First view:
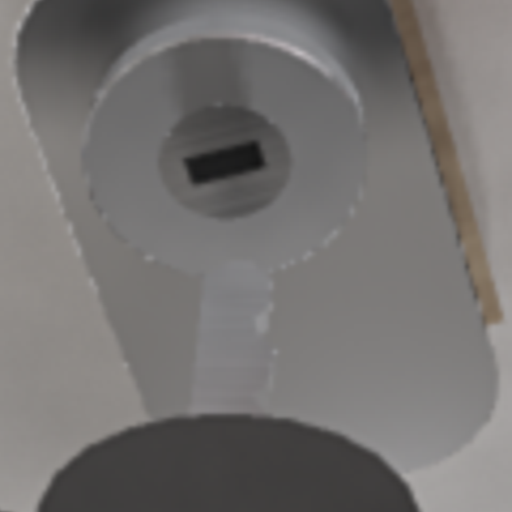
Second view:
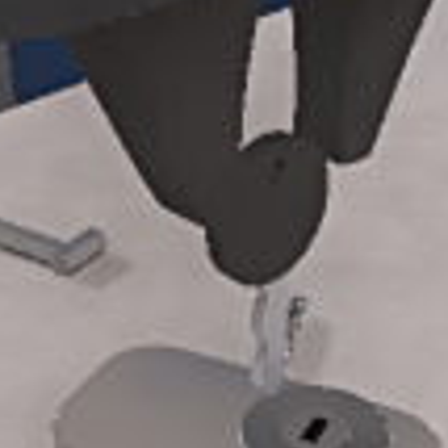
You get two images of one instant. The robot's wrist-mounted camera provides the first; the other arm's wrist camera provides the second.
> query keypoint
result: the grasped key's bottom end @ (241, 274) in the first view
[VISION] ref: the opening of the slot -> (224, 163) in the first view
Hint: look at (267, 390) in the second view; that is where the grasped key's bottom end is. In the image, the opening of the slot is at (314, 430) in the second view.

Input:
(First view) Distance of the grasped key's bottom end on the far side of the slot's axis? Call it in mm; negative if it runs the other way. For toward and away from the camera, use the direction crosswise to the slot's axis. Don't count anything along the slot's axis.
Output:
+10
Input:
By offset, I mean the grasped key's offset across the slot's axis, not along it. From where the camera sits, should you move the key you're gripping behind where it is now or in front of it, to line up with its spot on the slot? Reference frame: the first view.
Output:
In front
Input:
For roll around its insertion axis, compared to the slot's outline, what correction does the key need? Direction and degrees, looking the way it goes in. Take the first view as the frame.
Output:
Counterclockwise 18°
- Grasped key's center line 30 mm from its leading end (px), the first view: (232, 465)
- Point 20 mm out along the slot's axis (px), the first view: (217, 265)
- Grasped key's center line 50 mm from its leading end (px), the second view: (269, 150)
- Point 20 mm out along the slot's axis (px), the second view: (317, 342)
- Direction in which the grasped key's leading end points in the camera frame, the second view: [0.00, 0.81, 0.58]
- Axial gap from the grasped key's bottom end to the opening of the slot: 5 mm
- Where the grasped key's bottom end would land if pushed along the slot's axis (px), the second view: (267, 411)
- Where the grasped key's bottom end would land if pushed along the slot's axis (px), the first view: (242, 249)
